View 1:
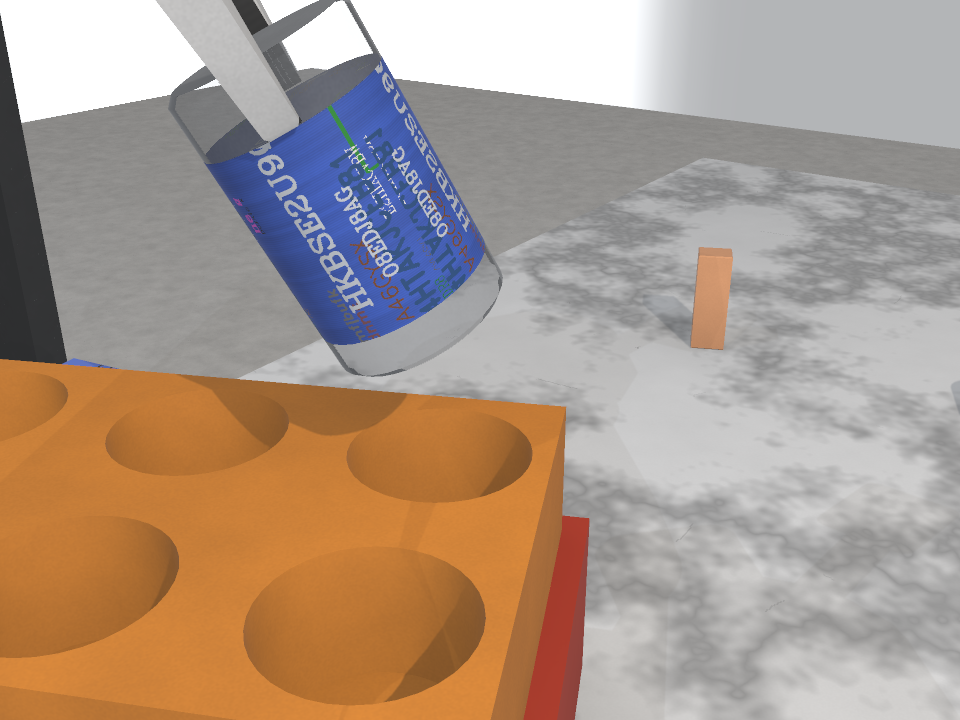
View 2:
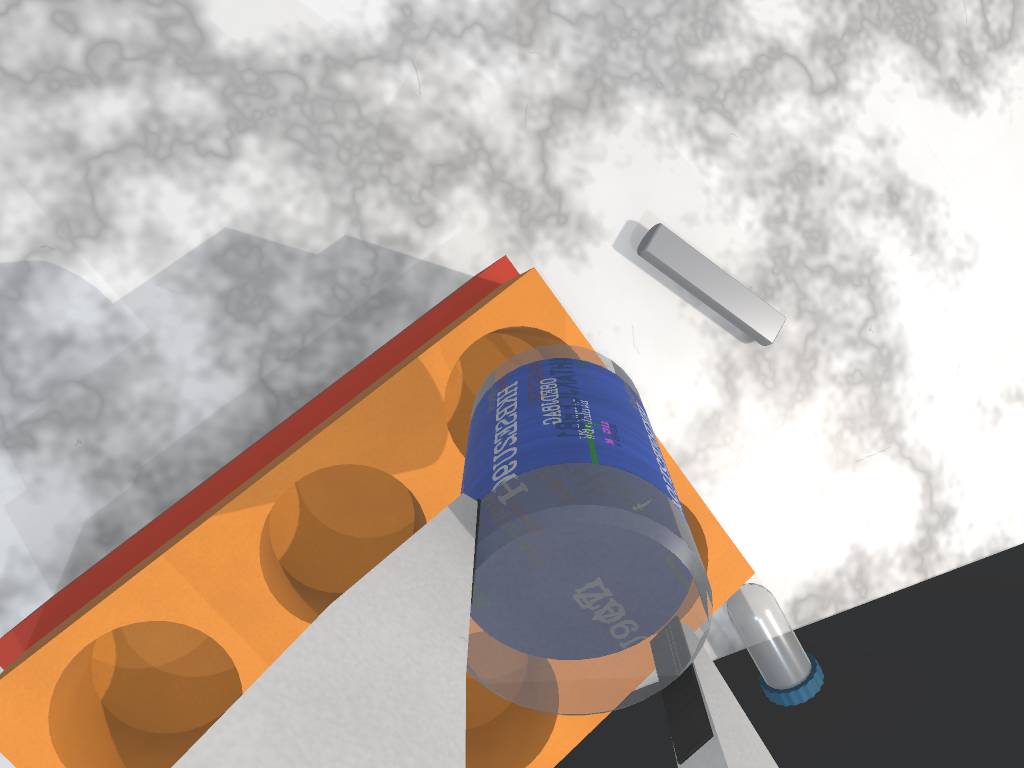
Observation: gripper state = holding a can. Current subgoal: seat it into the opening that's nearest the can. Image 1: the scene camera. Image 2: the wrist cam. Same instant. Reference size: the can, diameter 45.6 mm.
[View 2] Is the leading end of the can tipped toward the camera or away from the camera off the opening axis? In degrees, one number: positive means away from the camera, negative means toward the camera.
+11
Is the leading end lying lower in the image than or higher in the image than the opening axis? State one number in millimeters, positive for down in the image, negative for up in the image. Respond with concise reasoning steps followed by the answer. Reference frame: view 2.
Leading end at (556, 422), opening at (521, 403)
Gap along the axis ≈ 38.0 mm
Pushed straight in, it lands at (519, 414)
Its miss has a component of 11.2 px down in the image
Scale that way ≈ 3.15 px/mm
Offset = 11.2 / 3.15 = 3.6 mm
Final answer: +3.6
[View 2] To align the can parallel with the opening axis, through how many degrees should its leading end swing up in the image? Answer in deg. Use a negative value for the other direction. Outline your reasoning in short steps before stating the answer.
Leading end at (556, 422)
50 mm back along its center line: (569, 534)
If it were straight, that would be at (636, 437)
The difference has a component of 108.0 px down in the image
At about 5.03 px/mm, that's 108.0 / 5.03 = 21.5 mm
Its tail end leans asin(21.5 / 50) = 25° that way, so its leading end points up in the image
Final answer: -25
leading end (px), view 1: (424, 322)
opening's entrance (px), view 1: (439, 451)
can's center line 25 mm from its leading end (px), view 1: (373, 239)
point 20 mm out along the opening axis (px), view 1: (438, 384)
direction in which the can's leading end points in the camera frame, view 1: [0.46, 0.77, 0.44]
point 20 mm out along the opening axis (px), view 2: (539, 406)
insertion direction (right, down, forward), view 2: [-0.26, -0.01, 0.96]
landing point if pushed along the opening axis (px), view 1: (428, 455)
